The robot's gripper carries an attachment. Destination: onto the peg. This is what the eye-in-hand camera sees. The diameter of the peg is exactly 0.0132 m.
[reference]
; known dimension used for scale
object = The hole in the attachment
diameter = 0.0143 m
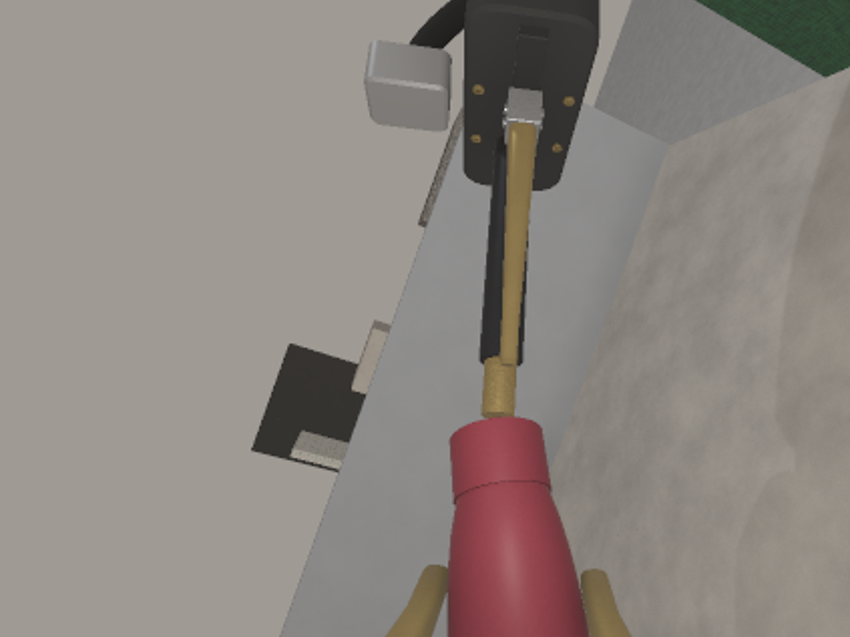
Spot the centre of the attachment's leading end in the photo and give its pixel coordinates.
[496, 436]
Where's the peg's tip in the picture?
[497, 415]
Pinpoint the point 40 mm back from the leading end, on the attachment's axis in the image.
[516, 618]
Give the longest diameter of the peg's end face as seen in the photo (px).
33 px
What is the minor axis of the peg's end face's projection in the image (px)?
8 px
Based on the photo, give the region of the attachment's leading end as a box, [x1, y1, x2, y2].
[449, 416, 542, 454]
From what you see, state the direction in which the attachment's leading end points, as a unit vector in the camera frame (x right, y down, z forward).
[-0.14, -0.84, 0.53]
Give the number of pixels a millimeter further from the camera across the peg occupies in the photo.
0.6
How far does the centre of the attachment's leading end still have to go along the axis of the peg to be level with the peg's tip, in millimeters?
25.8 mm
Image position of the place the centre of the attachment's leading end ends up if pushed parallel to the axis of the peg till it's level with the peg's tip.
[502, 337]
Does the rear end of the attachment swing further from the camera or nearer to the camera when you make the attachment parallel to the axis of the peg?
further
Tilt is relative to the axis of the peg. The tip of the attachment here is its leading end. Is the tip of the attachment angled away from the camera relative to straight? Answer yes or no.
yes
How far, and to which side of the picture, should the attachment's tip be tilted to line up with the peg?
9° to the right
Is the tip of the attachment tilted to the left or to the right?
The tip is tilted to the left.
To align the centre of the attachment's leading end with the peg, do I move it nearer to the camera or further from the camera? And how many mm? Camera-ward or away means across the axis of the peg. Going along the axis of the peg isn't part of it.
Can't tell exactly from this view: probably between 80.0 mm further and 94.0 mm further. A closer look or another angle would help.
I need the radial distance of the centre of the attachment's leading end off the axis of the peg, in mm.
83.8 mm
